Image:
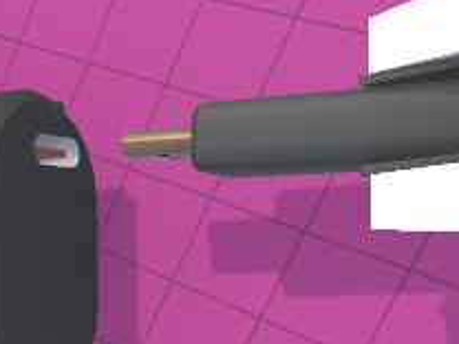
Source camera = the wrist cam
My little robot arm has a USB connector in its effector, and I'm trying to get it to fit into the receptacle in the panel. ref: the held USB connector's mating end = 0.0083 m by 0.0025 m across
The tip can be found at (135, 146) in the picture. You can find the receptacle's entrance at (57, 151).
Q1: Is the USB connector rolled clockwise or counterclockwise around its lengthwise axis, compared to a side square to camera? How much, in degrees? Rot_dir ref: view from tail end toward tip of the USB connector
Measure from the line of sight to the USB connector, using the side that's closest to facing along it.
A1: Clockwise, 6 degrees
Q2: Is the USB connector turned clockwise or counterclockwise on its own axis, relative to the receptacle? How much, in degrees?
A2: 0 degrees
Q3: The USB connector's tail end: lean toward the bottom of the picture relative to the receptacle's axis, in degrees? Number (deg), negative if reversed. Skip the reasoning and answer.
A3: 3
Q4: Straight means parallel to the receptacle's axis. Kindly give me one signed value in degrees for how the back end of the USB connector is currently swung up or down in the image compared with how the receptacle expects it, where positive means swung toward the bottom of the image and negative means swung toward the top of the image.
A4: +3°
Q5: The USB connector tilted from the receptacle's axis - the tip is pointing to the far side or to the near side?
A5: Near side
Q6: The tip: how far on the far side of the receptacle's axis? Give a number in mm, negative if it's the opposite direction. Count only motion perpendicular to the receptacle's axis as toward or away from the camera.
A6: -0.2
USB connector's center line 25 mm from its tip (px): (442, 126)
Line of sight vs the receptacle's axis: 61 degrees
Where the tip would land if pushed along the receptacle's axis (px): (56, 156)
